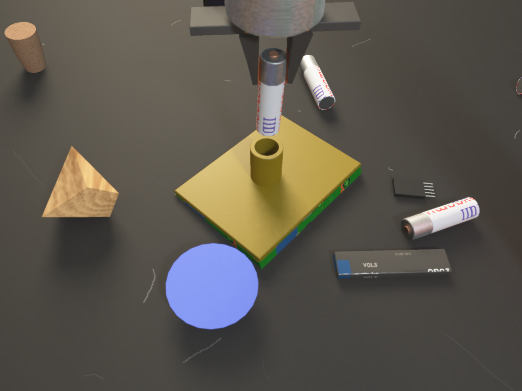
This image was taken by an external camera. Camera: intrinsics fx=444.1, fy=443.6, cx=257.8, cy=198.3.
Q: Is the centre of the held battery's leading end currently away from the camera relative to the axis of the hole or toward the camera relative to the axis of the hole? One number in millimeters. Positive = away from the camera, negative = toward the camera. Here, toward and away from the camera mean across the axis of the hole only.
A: 1
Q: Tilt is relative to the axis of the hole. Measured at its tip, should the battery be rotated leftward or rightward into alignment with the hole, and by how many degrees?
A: Rightward, 2°
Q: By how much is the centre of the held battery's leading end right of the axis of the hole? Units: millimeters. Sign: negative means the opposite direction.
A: 0
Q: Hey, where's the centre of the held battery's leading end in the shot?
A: (267, 128)
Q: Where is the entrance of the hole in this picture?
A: (266, 146)
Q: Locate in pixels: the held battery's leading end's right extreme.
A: (279, 128)
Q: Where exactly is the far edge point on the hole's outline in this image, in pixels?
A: (266, 138)
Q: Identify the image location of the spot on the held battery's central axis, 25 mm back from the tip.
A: (269, 102)
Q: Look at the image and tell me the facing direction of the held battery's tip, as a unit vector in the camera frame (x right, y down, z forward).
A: [-0.04, 0.62, 0.79]
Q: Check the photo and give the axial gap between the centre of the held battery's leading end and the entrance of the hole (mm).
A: 20
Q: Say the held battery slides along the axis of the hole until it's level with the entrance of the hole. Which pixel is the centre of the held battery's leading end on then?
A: (267, 146)
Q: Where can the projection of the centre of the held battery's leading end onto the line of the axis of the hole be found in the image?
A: (267, 128)
